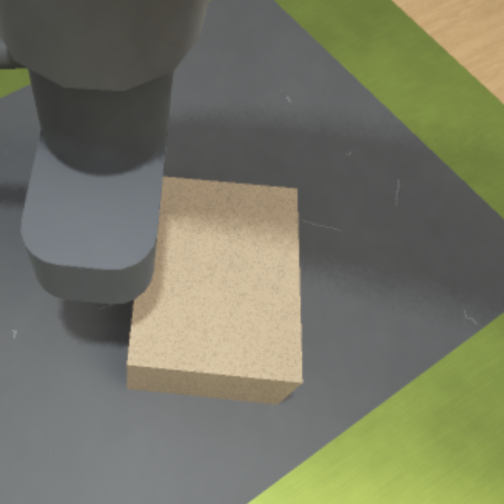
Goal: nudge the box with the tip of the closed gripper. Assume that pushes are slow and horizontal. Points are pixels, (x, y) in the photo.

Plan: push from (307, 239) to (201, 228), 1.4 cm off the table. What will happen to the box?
It slides, and turns counterclockwise by about 35° (seen from above).
